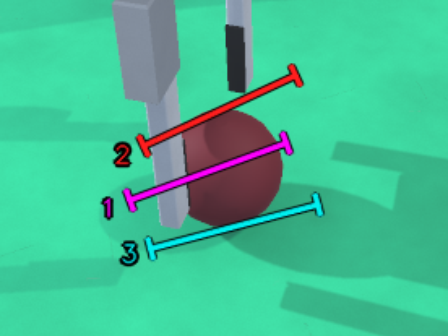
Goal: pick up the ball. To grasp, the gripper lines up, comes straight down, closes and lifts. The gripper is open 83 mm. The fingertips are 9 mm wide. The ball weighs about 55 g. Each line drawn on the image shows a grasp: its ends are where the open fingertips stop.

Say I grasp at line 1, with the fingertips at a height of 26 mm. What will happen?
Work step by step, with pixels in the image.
Open fingertips: (129, 200) and (286, 143)
Way in: clear.
The fingers overlap it by 30 mm from their tips.
Width at the pads: 55 mm
Once gripped, the pads press on it head-on.
Weight: about 55 g
Center of mass: (224, 167), 4 mm horizontally from the middle of where it's gripped
The pads can hold that.
Answer: It's held firmly, and lifts cleanly.
